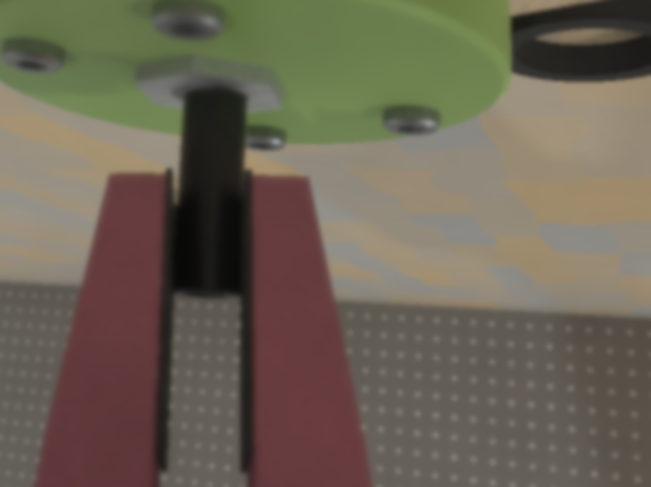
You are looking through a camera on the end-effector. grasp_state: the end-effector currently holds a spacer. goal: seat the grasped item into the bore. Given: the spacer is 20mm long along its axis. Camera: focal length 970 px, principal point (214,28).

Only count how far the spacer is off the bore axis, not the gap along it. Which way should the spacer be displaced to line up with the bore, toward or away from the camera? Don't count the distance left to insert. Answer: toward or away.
away
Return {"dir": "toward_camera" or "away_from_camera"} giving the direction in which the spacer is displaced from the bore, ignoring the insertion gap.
{"dir": "toward_camera"}
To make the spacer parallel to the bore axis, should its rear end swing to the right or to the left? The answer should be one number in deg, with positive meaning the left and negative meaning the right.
2
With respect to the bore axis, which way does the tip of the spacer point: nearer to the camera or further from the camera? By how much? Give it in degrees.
further, 1°
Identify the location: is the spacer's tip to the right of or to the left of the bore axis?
right
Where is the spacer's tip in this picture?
(215,97)
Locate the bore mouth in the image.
(209,95)
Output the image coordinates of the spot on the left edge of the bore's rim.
(170,92)
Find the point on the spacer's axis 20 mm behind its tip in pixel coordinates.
(205,293)
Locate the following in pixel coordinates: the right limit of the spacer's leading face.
(247,99)
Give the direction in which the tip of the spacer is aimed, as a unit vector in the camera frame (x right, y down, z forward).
[0.05, -0.93, 0.35]
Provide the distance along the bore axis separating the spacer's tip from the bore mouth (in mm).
1.3 mm
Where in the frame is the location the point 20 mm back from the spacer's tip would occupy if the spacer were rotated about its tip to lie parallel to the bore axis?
(197,293)
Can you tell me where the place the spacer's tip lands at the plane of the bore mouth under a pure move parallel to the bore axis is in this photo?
(216,86)
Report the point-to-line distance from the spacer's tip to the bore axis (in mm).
4.0 mm
